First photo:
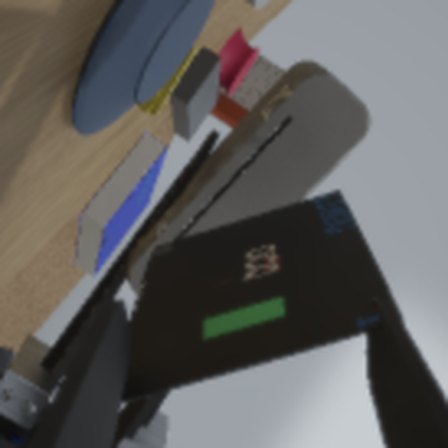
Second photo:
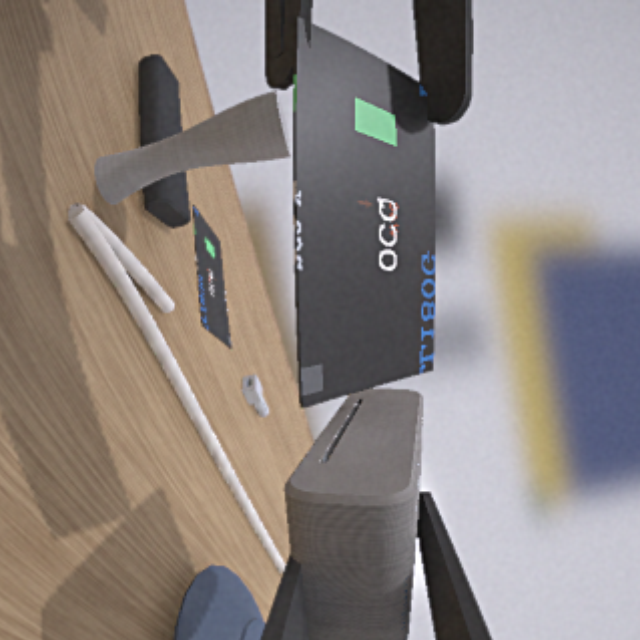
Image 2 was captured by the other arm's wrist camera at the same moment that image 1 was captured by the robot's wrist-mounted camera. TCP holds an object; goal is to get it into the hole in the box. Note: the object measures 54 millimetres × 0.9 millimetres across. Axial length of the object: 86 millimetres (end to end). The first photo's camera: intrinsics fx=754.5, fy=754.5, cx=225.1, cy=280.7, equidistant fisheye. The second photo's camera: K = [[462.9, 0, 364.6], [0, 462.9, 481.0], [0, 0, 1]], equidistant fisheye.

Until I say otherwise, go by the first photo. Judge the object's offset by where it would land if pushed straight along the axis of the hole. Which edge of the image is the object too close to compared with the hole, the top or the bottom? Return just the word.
bottom

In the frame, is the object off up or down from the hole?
down

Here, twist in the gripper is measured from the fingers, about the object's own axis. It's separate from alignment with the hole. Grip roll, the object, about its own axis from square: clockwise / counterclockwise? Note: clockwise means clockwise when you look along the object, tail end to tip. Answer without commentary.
counterclockwise

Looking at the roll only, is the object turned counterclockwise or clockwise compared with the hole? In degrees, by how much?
clockwise, 30°

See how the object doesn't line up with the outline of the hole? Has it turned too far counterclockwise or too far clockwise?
clockwise

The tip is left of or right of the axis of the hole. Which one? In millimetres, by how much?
right, 5.8 mm

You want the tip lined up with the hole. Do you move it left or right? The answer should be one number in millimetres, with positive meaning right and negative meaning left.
-5.8

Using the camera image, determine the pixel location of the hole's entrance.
(225, 187)

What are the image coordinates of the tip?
(245, 219)

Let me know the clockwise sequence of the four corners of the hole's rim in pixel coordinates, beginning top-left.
(286, 118), (290, 121), (167, 253), (163, 250)

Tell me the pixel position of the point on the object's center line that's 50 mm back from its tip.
(247, 287)

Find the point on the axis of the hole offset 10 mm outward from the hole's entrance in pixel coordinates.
(224, 196)

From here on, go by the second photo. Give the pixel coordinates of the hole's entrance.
(345, 423)

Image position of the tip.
(378, 385)

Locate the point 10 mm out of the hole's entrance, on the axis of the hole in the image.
(345, 386)

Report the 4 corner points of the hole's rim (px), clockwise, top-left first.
(358, 399), (362, 399), (327, 460), (320, 460)

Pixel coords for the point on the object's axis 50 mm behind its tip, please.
(377, 184)

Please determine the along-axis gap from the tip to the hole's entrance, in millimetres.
10.5 mm

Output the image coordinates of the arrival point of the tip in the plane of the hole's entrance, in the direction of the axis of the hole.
(378, 425)

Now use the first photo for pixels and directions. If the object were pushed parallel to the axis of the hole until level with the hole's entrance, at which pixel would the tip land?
(245, 209)

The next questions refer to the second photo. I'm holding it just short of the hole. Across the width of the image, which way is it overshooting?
To the right.

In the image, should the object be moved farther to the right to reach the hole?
No
